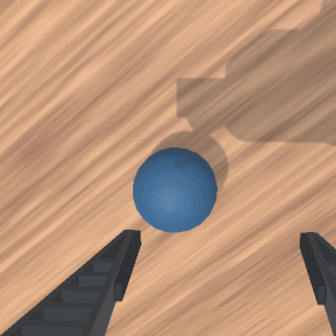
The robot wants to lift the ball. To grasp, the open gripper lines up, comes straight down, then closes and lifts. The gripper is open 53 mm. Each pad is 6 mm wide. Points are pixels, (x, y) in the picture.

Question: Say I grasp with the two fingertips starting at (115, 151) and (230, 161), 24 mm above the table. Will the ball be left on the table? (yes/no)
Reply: yes
